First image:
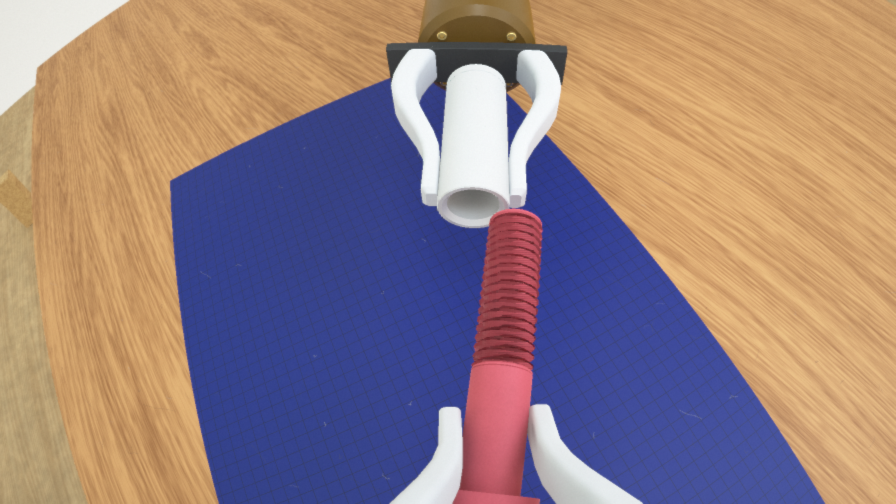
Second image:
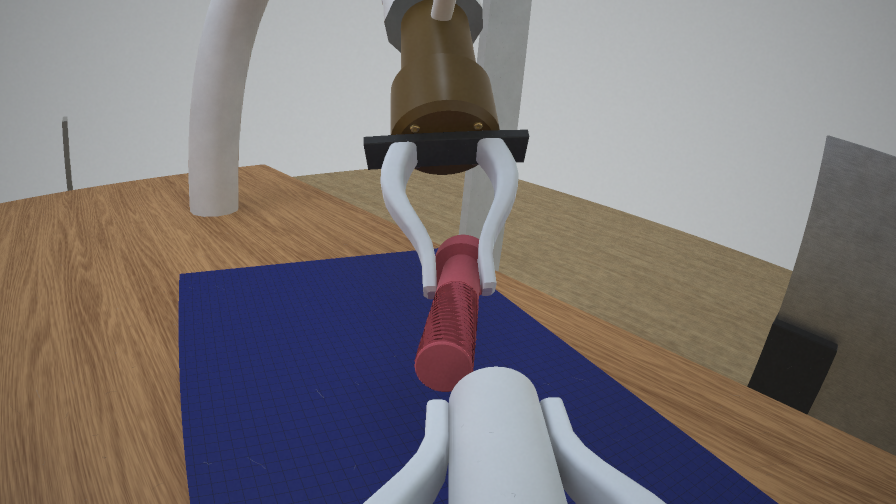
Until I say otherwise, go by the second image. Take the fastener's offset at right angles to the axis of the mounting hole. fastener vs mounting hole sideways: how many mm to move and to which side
15.3 mm, right
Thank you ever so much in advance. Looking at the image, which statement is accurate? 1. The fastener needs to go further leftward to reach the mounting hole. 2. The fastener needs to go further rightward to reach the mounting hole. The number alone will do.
2
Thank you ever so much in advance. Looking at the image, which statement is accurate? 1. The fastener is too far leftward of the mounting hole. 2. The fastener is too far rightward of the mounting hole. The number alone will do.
1
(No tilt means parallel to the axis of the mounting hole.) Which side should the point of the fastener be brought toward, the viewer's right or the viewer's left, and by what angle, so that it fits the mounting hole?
The viewer's right, 5.1°
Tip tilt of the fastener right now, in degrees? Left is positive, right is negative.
+5.1°
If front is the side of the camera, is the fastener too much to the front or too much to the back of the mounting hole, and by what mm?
Too much to the front, 8.0 mm.
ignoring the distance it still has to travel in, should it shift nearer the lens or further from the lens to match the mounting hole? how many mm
further from the lens, 8.0 mm
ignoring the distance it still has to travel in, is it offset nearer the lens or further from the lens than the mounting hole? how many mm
nearer the lens, 8.0 mm
